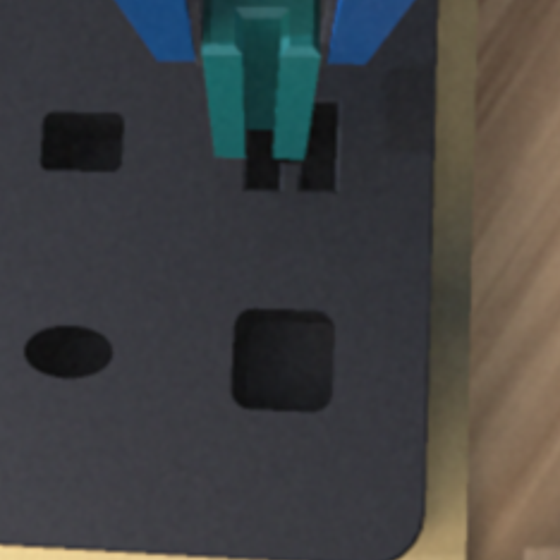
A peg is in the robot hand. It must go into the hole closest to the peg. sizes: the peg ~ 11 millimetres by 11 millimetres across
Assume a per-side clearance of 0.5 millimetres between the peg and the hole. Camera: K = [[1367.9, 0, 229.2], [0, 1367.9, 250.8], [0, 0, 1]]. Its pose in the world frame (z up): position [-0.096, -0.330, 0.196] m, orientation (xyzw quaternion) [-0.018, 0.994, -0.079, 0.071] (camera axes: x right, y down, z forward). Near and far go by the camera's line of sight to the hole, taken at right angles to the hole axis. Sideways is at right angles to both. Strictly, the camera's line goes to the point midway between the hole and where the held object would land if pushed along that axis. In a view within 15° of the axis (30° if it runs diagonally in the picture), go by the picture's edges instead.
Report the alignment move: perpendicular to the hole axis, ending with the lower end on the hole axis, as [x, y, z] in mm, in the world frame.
[-3.0, 1.1, 0.0]
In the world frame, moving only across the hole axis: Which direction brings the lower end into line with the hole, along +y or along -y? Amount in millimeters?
1.1 mm +y
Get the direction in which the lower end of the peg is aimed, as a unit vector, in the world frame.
[0.12, 0.00, -0.99]
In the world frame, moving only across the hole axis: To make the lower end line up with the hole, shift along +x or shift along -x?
-x
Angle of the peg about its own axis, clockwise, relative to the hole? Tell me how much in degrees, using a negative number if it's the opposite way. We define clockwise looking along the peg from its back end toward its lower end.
-1
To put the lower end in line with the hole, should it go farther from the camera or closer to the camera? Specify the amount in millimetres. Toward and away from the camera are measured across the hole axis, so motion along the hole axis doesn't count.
2.3 mm closer
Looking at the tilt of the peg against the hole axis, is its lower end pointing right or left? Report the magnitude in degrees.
6° left
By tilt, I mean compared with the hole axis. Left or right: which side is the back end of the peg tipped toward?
Right
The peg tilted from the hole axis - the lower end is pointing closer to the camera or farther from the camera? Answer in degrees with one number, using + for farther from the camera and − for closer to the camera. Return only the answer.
+3
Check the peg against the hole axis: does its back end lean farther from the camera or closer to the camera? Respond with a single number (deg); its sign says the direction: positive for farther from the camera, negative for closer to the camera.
-3
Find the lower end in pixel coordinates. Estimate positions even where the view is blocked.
[260, 116]
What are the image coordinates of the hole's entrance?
[291, 144]
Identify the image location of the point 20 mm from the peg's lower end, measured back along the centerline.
[261, 69]
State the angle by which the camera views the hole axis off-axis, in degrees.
15
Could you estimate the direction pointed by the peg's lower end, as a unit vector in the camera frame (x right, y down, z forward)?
[0.02, 0.16, 0.99]
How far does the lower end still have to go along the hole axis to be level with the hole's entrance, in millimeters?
Unclear when looking along the axis: probably 1 to 20 mm. A look from the side would help.
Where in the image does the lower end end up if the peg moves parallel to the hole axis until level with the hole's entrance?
[269, 136]
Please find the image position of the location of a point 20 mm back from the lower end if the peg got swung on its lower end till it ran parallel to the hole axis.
[238, 69]
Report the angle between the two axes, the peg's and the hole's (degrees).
7
